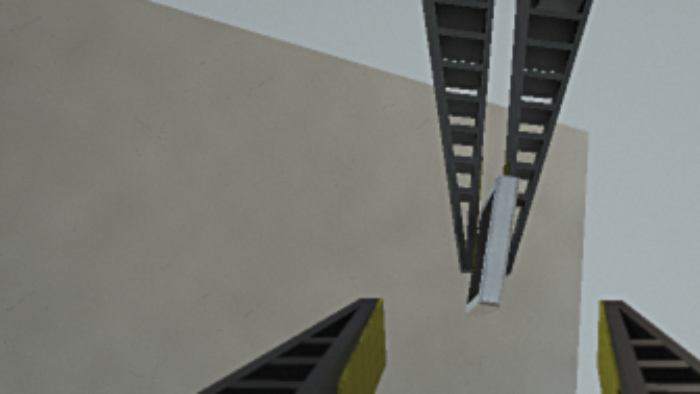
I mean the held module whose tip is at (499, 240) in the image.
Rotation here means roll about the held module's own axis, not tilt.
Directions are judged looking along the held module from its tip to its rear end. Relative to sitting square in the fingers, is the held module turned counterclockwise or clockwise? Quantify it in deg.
clockwise, 4°
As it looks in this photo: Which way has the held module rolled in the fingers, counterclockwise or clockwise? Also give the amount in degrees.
clockwise, 4°
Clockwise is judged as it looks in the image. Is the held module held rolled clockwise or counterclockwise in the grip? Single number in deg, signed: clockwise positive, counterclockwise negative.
4
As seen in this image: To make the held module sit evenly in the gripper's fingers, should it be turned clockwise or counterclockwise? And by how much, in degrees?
counterclockwise, 4°
